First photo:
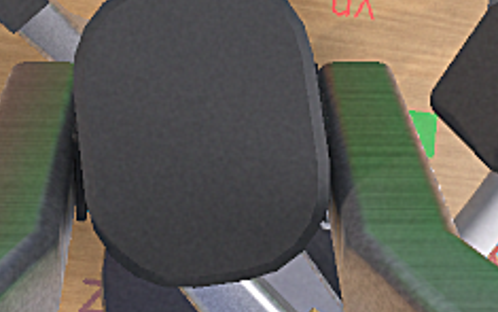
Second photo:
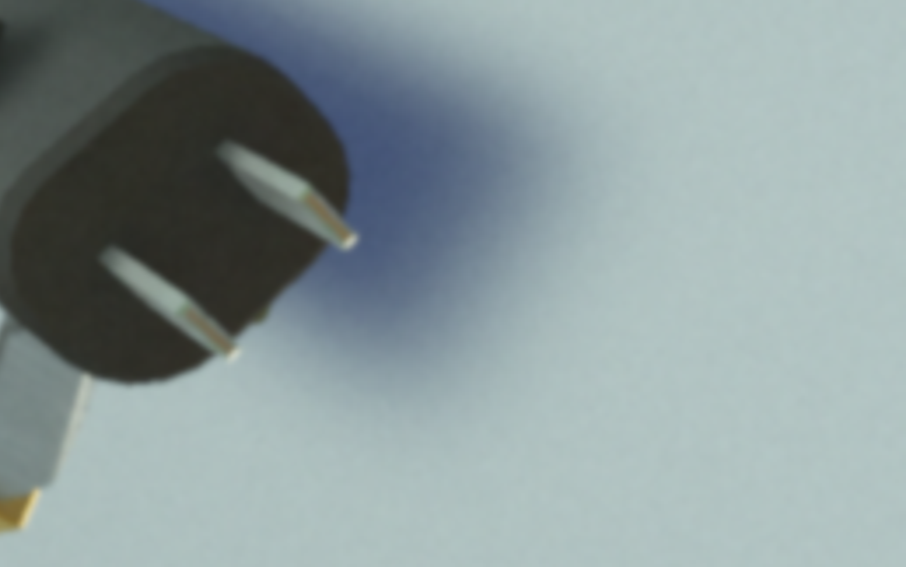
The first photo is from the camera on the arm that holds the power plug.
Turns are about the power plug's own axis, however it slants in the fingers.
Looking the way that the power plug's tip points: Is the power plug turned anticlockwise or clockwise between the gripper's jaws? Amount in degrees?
anticlockwise, 8°
